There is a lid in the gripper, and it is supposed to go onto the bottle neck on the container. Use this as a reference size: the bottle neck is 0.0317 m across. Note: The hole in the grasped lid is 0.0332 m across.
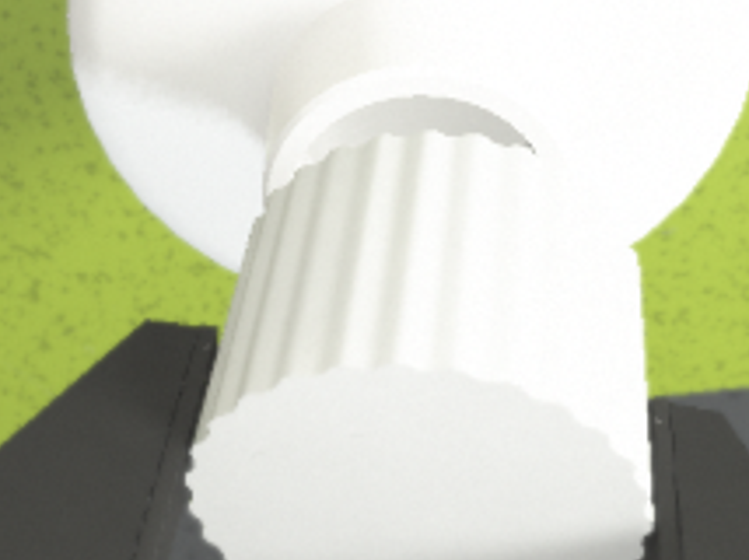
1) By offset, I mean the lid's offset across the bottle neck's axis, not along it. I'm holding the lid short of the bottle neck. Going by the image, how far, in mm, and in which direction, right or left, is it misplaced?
1.7 mm, right
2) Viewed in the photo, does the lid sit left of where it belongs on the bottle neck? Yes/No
No
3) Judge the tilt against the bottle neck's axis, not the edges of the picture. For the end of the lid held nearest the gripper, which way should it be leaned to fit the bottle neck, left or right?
right
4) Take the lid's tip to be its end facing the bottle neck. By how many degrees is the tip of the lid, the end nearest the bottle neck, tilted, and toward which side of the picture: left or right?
6° to the right
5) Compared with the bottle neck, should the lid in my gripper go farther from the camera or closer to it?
It should go closer to the camera.
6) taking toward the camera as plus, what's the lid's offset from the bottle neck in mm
-2.4 mm
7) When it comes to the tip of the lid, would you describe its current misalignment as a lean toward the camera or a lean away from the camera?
Toward
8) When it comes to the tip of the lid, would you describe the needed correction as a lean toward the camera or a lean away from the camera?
Away
